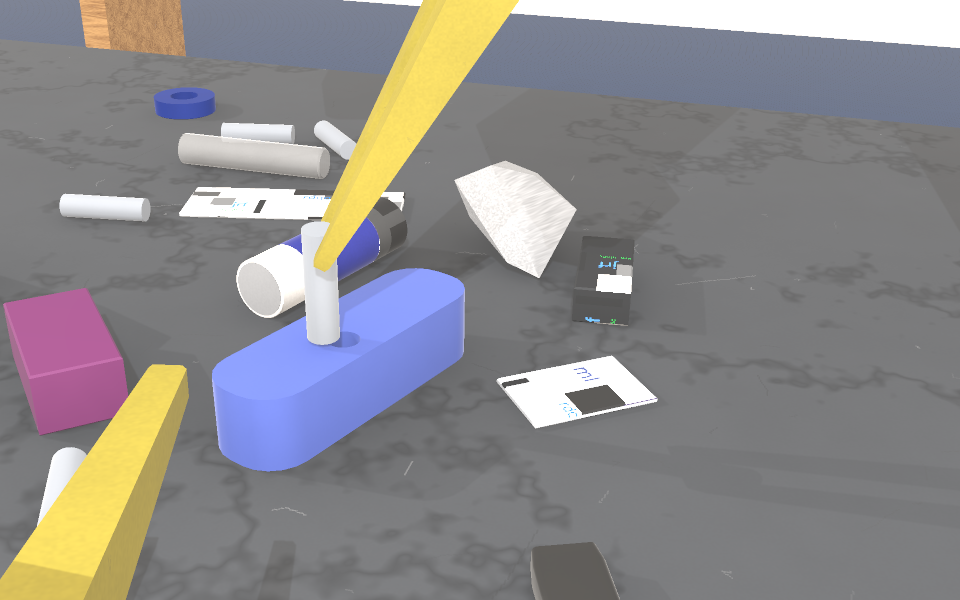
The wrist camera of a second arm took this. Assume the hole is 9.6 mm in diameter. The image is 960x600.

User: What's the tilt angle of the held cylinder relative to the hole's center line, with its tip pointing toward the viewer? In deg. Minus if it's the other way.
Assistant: -3.8
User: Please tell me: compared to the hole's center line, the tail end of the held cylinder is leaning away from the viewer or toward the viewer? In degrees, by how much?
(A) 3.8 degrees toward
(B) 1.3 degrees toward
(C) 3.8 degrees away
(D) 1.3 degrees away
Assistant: A
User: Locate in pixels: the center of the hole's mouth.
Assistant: (343, 339)
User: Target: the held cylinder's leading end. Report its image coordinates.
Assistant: (323, 336)
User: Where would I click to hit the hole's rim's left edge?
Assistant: (326, 340)
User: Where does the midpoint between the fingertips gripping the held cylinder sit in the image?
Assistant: (319, 255)
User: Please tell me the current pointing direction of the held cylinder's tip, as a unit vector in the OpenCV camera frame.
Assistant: [-0.03, 0.86, 0.50]
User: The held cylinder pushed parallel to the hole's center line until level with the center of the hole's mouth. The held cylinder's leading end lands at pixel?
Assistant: (323, 341)
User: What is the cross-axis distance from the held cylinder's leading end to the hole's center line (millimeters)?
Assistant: 5.6
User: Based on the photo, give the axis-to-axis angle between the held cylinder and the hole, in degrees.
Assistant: 3.8
